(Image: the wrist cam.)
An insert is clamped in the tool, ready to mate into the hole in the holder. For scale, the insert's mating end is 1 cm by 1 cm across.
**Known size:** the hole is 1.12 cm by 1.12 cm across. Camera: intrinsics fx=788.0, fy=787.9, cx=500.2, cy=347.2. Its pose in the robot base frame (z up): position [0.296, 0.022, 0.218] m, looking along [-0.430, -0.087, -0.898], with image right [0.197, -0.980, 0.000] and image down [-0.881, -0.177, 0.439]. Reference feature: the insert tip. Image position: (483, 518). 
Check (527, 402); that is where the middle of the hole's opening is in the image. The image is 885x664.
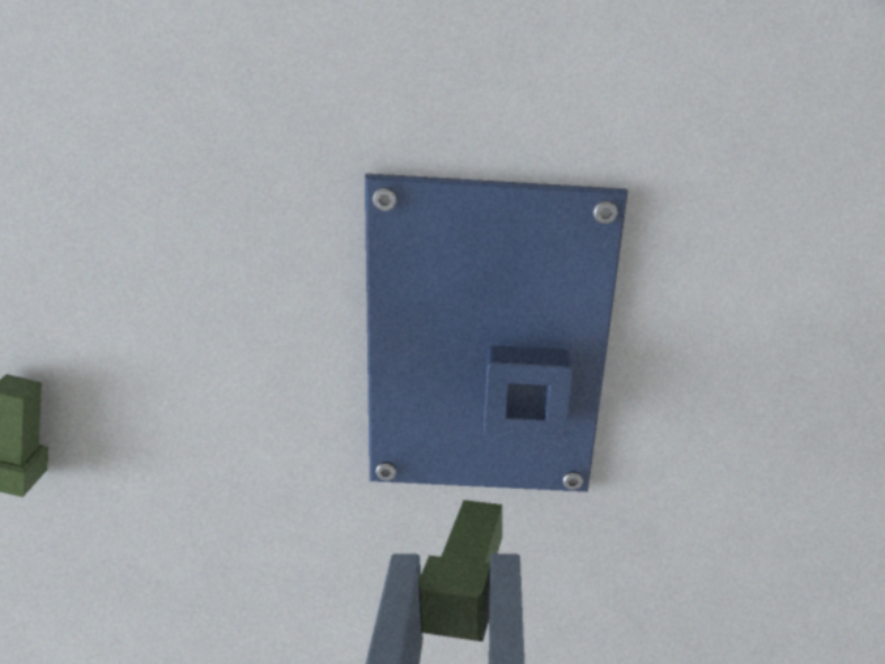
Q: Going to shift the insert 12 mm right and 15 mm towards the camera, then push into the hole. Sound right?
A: No. Swing the insert's tail end 11 deg right, pivoting on its tip. Twist it 3 deg clockwise, as seen from its tail end. Then make that move, and guide it straight in.
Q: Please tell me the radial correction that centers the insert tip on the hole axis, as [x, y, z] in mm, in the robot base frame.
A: [17.3, -8.6, 0.0]
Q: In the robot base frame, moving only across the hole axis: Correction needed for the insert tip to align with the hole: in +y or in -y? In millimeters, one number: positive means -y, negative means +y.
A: 9
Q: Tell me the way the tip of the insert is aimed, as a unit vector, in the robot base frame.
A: [0.01, -0.19, -0.98]
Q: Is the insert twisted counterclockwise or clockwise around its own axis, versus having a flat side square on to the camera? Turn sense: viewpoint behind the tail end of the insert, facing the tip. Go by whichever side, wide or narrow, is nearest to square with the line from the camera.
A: Counterclockwise
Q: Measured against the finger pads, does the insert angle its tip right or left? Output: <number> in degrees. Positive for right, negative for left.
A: 11
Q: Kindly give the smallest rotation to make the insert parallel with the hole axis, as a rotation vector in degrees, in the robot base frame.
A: [11, 1, 0]
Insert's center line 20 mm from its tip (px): (464, 571)
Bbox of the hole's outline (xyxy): [506, 383, 549, 420]
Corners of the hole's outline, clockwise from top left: (508, 383), (549, 386), (545, 420), (506, 418)
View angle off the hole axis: 30 deg
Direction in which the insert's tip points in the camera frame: [0.19, -0.41, 0.89]
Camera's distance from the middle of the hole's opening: 22.0 cm
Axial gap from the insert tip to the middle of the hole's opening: 31 mm
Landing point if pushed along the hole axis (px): (485, 449)
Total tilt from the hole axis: 11 deg
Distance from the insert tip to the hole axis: 19 mm
